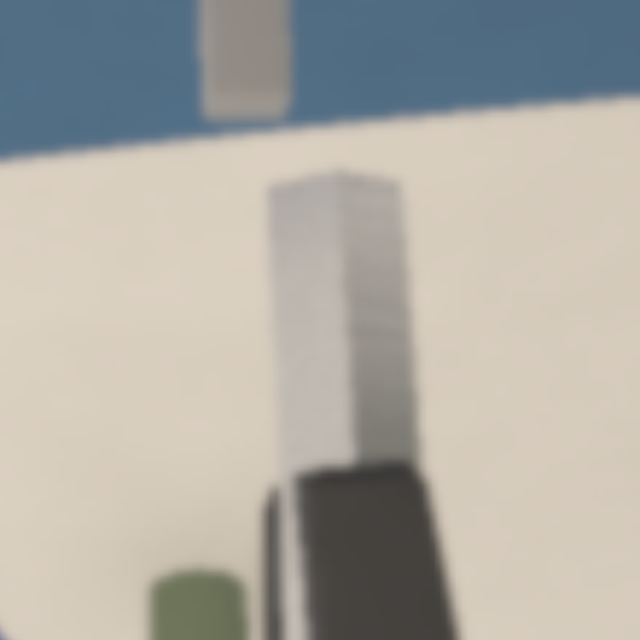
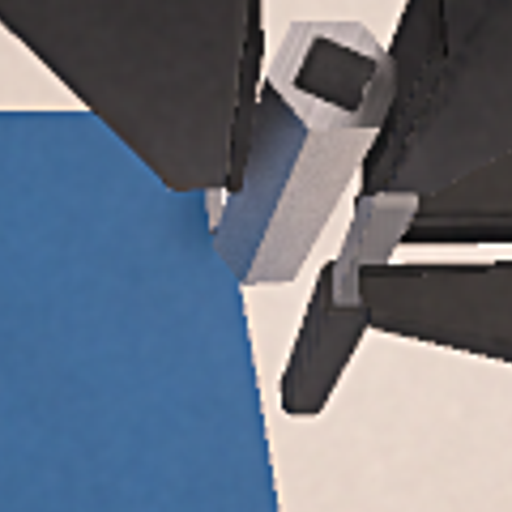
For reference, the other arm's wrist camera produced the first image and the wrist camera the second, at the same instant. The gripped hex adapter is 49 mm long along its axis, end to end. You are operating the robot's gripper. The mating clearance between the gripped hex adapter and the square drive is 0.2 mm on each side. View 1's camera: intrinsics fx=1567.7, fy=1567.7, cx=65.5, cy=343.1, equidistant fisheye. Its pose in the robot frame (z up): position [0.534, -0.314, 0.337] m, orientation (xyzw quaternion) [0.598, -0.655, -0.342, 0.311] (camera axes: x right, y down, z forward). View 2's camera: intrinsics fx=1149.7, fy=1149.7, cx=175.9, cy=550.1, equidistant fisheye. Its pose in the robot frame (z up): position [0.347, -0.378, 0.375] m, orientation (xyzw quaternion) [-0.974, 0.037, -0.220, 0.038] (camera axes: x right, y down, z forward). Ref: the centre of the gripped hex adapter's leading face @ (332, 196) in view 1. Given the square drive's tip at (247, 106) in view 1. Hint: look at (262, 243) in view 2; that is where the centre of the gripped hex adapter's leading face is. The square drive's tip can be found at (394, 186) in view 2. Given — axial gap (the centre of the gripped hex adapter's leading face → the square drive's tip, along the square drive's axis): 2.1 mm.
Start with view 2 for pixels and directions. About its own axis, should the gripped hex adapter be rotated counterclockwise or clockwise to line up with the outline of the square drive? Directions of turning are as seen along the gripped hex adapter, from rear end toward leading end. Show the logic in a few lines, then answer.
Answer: Across its leading end, its midline runs from (221, 225) to (302, 261)
Matched to the square drive, that would run from (218, 241) to (305, 244)
So it's rolled about 24° clockwise
So: counterclockwise

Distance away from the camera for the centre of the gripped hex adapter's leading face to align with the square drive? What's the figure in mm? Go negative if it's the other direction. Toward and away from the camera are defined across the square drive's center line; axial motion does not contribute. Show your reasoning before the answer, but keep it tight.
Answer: View 2: leading end at (262, 243), square drive at (394, 186)
View 1: leading end at (332, 196), square drive at (247, 106)
Let g be the gap along the axis, d the offset away from view 2's camera, and s the offset to the right in view 2
s ≈ -15.0 mm
In view 2 it looks -14.4 mm out along the axis: 0.44 g + 0.89 d + 0.09 s = -14.4
In view 1 it looks 8.3 mm out along the axis: 0.95 g - 0.14 d - 0.28 s = 8.3
Solving: g = 2.0 mm, d = -15.7 mm
So: 15.7

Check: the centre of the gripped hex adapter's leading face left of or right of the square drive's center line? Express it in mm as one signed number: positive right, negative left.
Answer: -15.0

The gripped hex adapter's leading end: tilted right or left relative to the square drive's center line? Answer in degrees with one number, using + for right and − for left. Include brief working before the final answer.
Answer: Leading end at (262, 243)
30 mm back along its center line: (300, 153)
If it were straight, that would be at (279, 149)
The difference has a component of 21.3 px right
At about 8.96 px/mm, that's 21.3 / 8.96 = 2.4 mm
Its rear end leans asin(2.4 / 30) = 5° that way, so its leading end points left
So: -5
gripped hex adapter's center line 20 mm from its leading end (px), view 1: (345, 414)
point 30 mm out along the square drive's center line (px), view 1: (255, 492)
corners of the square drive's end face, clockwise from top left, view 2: (371, 165), (414, 167), (417, 207), (373, 206)
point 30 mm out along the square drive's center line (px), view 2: (437, 87)
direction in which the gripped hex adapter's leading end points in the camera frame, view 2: [-0.07, 0.08, 0.99]
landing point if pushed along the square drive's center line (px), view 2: (261, 248)
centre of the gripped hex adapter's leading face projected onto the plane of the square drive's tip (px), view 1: (331, 173)
